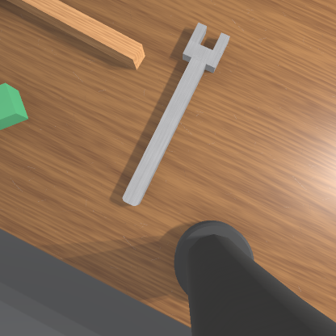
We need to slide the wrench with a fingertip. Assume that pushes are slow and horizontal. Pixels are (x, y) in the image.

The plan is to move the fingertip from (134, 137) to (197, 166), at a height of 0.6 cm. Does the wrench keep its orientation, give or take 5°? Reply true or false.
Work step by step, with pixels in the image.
In the image, it goes mostly right.
The center of mass is at (177, 106).
The push's line passes below the center of mass.
Pushing right, below the center of mass, turns it counterclockwise.
Answer: false
